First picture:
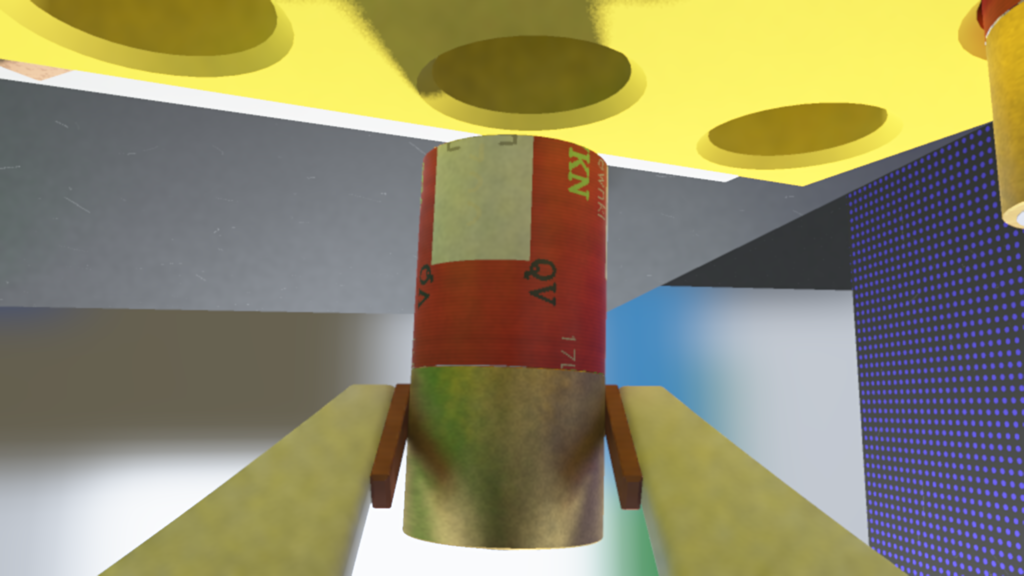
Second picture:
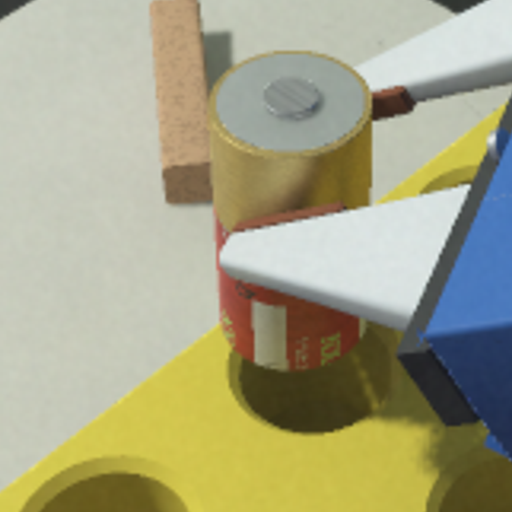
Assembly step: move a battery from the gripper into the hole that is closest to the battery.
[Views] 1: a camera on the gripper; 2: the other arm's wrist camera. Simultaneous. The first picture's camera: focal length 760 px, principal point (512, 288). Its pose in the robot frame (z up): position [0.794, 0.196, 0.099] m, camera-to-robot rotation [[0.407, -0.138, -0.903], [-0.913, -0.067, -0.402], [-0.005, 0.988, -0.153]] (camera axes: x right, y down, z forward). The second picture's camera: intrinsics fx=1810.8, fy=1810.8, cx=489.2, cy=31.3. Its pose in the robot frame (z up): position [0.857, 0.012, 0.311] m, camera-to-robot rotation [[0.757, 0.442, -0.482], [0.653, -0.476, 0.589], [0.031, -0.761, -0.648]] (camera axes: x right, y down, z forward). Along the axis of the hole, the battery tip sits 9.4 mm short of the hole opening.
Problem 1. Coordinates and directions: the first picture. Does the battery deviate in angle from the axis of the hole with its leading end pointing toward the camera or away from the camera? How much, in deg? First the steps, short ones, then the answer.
Leading end at (515, 166)
50 mm back along its center line: (502, 534)
If it were straight, that would be at (513, 534)
The difference has a component of 1.1 px toward the camera
At about 1.29 px/mm, that's 1.1 / 1.29 = 0.9 mm
Its tail end leans asin(0.9 / 50) = 1° that way, so its leading end points away from the camera
=> away, 1 degree
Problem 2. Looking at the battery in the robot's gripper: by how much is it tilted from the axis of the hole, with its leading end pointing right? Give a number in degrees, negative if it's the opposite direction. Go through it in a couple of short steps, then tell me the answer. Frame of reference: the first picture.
Leading end at (515, 166)
50 mm back along its center line: (502, 534)
If it were straight, that would be at (513, 534)
The difference has a component of 11.1 px left
At about 7.67 px/mm, that's 11.1 / 7.67 = 1.4 mm
Its tail end leans asin(1.4 / 50) = 2° that way, so its leading end points right
=> 2
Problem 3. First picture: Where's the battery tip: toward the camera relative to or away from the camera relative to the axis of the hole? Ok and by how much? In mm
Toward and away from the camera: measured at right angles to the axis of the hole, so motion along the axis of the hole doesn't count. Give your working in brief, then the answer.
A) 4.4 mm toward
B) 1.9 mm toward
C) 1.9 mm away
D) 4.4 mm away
The first picture: leading end at (515, 166), hole at (531, 90)
The second picture: leading end at (294, 314), hole at (315, 364)
Let g be the gap along the axis, d the offset away from the first picture's camera, and s the offset to the right in the first picture
s ≈ -2.2 mm
In the first picture it looks 10.4 mm out along the axis: 0.92 g + 0.4 d = 10.4
In the second picture it looks -3.2 mm across the axis (right is positive): -0.92 d - 0.38 s = -3.2
Solving: g = 9.4 mm, d = 4.4 mm
=> D
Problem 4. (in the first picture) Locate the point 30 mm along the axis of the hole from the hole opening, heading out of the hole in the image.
(531, 307)
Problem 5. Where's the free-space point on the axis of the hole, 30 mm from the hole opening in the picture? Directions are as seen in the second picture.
(310, 249)
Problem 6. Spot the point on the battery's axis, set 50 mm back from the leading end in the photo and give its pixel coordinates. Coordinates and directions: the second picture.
(290, 100)
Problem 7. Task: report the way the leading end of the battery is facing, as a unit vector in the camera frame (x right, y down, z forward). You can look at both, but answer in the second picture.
[-0.06, 0.77, 0.63]
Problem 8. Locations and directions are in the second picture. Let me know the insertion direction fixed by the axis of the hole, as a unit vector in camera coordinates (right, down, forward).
[-0.03, 0.76, 0.65]
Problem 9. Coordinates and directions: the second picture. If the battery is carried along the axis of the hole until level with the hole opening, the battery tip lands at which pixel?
(296, 349)
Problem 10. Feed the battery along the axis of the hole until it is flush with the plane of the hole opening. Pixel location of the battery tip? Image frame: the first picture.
(515, 102)
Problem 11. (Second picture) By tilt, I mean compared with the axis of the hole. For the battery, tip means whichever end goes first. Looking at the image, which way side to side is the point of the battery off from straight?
Left
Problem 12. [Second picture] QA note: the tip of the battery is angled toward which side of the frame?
Left
